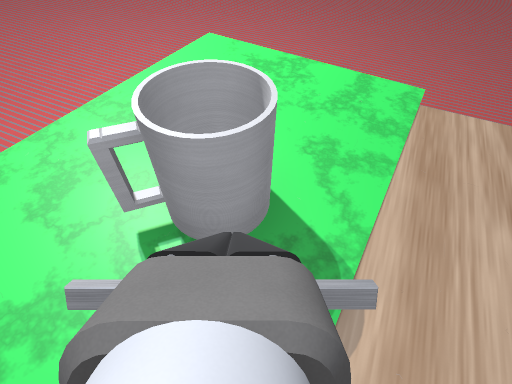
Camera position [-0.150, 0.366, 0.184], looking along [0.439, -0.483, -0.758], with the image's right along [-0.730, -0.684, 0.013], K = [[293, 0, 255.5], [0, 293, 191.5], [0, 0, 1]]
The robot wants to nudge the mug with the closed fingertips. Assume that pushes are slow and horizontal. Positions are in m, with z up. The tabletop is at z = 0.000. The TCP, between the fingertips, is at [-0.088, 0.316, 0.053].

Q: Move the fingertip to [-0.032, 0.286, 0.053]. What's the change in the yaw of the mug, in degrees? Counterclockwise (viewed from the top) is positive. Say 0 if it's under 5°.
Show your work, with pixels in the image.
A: The push goes from [232, 242] to [204, 160].
In the image, it goes mostly up.
The center of mass is at [206, 164]. Projected to the push's height, it's at [204, 150].
The push's line passes through the center of mass.
Pushing up, through the center of mass, slides it with almost no turn.
Answer: 0

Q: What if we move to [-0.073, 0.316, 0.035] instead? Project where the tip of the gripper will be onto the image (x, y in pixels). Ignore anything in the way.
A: [215, 242]

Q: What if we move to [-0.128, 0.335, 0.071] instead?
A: [265, 314]

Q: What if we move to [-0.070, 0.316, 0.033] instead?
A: [211, 243]

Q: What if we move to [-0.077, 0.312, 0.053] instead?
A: [222, 224]

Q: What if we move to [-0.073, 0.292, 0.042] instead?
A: [243, 212]

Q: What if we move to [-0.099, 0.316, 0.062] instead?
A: [247, 245]

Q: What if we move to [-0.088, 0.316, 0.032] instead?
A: [234, 262]
